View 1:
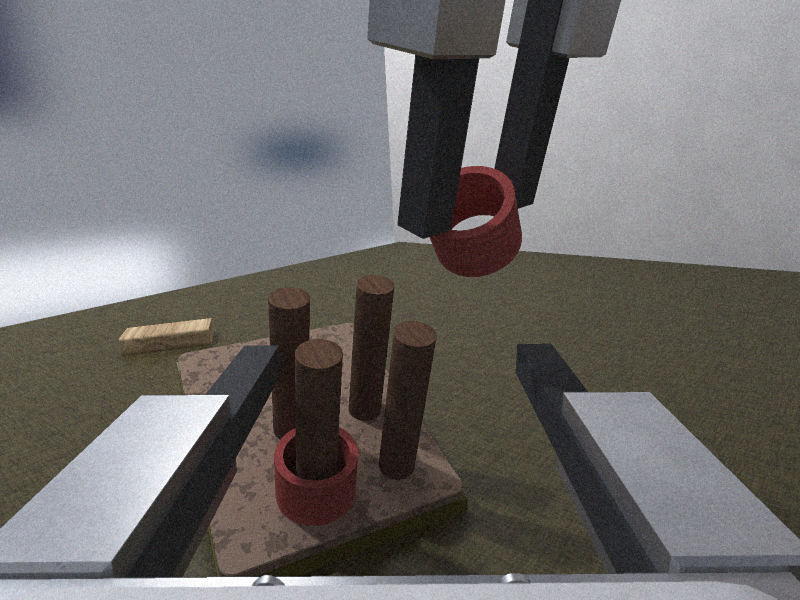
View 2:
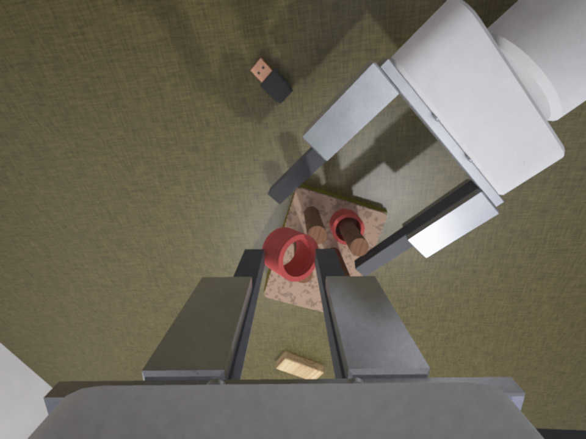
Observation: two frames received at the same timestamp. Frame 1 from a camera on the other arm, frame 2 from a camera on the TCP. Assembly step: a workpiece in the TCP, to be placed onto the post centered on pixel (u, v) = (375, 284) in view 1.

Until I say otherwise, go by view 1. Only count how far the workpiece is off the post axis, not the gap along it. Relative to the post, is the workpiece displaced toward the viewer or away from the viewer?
Toward the viewer
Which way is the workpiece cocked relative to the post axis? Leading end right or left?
Right
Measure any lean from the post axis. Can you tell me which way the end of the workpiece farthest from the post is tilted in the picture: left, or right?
Left
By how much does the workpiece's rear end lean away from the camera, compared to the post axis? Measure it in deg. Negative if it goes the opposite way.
-28
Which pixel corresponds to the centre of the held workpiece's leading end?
(478, 241)
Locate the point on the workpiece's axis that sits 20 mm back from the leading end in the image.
(466, 201)
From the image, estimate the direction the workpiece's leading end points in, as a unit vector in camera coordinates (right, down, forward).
[0.29, 0.53, 0.80]
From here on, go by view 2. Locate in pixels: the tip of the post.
(303, 274)
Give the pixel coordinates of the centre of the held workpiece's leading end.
(281, 249)
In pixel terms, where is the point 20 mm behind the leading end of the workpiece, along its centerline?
(299, 258)
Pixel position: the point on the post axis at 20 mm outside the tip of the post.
(304, 287)
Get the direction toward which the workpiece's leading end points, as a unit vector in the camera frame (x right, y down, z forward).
[-0.56, -0.20, 0.80]
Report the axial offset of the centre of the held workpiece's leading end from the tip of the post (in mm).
27.7 mm
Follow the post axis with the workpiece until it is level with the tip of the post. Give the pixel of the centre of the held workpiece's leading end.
(283, 235)
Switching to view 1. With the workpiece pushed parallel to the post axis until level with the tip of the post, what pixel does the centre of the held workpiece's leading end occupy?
(464, 310)
